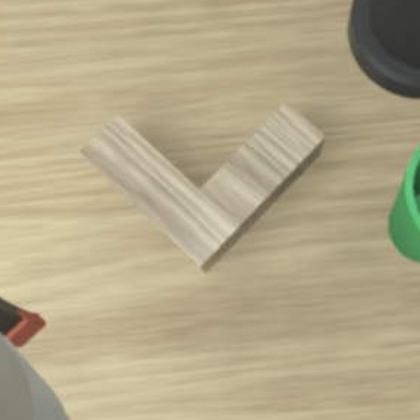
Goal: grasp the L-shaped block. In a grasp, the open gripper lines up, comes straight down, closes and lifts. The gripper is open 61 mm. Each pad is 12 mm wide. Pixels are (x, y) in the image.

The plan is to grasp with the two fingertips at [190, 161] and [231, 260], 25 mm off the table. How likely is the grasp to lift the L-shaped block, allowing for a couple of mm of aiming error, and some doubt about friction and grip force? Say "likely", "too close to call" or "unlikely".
too close to call
